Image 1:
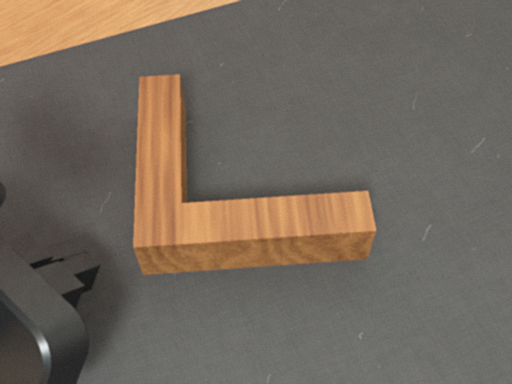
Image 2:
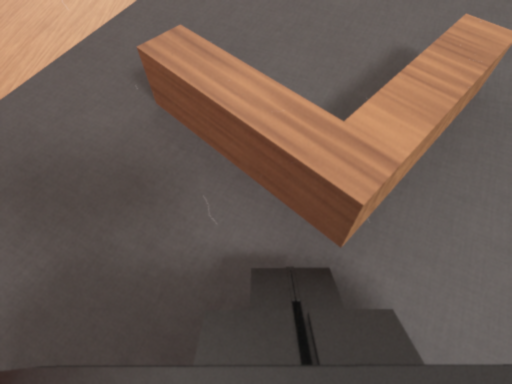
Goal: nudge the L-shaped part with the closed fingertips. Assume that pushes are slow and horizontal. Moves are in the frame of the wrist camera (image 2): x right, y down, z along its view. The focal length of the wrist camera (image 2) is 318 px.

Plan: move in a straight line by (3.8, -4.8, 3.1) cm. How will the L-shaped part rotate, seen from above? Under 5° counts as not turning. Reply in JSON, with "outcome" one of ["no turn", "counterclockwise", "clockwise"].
{"outcome": "counterclockwise"}

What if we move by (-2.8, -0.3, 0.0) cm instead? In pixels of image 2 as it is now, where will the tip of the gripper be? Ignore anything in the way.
(205, 280)
